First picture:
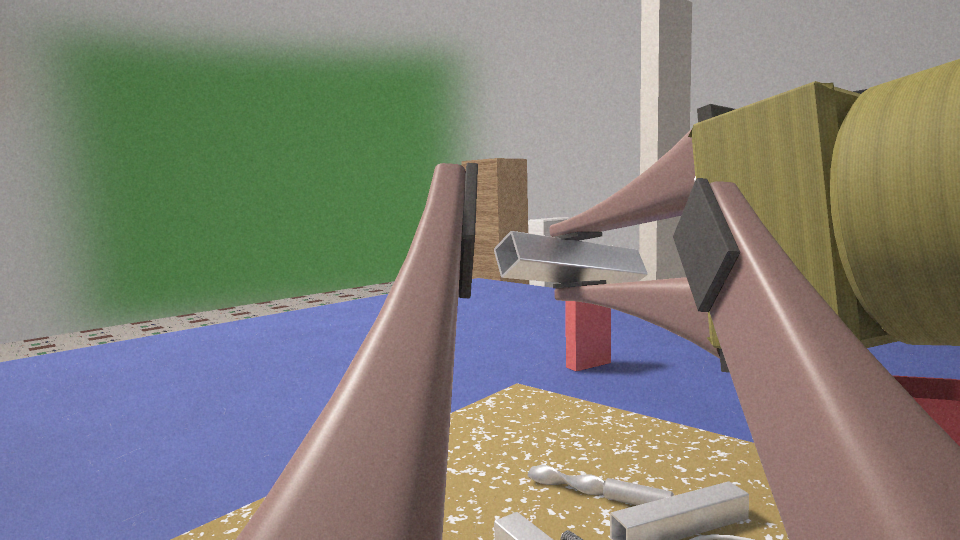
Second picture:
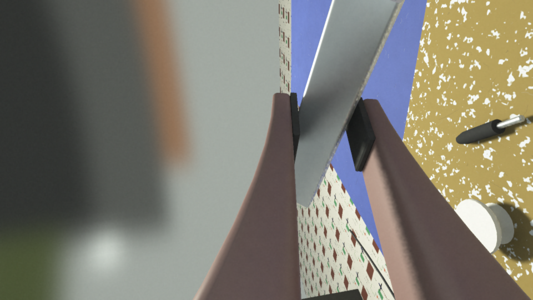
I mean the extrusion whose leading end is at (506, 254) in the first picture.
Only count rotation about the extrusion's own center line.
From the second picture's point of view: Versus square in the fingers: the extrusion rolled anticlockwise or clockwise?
clockwise
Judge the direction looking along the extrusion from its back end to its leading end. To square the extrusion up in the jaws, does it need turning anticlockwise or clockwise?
anticlockwise
